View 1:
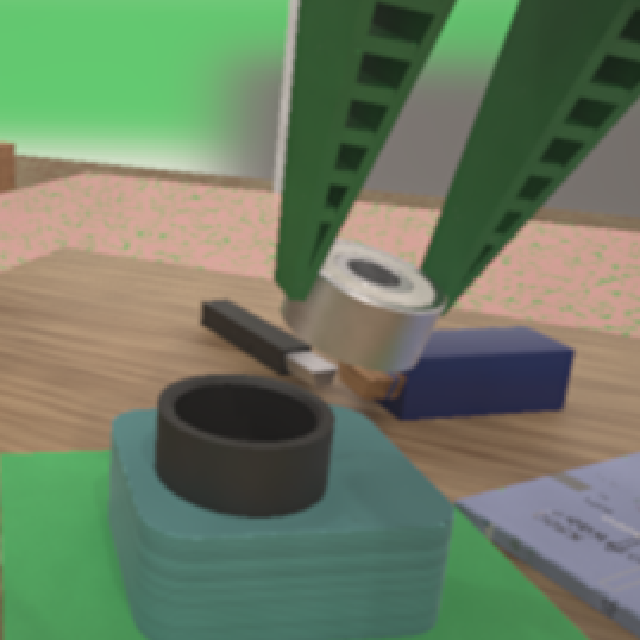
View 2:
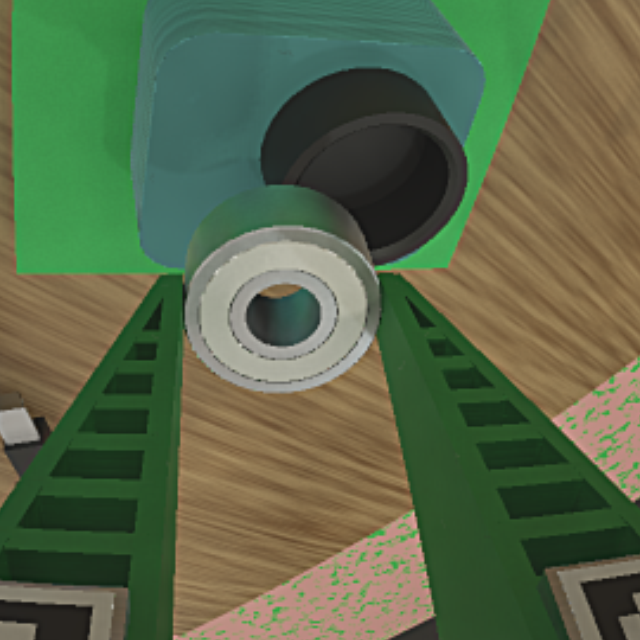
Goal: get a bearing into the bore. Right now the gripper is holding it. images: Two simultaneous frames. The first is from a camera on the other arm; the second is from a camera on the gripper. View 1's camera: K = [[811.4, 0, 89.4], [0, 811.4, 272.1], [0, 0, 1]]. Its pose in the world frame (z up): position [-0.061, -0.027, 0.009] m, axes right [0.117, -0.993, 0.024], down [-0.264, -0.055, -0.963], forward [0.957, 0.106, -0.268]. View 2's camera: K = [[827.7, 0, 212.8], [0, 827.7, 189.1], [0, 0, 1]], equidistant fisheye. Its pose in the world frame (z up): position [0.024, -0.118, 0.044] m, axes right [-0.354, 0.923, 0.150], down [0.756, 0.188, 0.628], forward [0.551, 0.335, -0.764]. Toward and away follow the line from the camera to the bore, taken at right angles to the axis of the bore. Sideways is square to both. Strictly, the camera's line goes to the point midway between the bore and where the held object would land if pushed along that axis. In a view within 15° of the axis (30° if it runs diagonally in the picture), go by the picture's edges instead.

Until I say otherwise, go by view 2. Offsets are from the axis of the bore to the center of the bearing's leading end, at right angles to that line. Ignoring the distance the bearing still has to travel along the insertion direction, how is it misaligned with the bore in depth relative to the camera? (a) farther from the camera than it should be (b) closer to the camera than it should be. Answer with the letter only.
b

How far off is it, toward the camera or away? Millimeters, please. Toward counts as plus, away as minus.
+8.5 mm

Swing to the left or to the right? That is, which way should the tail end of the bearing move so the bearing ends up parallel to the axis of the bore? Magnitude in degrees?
right, 3 degrees

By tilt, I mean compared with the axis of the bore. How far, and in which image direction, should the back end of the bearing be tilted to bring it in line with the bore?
3° to the right

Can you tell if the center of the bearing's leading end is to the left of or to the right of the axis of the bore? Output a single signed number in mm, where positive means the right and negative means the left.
-19.4

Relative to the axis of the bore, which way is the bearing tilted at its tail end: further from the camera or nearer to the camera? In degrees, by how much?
nearer, 17 degrees

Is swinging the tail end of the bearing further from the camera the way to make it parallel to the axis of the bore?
yes
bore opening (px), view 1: (244, 406)
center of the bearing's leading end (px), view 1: (348, 329)
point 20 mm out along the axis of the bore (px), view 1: (252, 314)
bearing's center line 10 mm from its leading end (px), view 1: (366, 288)
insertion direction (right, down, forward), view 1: [-0.02, 0.96, 0.27]
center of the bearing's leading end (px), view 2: (277, 268)
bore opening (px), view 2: (374, 196)
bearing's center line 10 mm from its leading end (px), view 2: (281, 302)
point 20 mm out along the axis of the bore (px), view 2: (411, 276)
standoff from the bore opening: 15.8 mm
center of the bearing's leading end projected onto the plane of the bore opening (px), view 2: (258, 203)
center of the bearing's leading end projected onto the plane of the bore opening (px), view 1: (339, 400)

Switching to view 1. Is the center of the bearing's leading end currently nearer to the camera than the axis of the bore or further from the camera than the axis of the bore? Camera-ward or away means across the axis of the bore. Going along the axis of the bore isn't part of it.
further
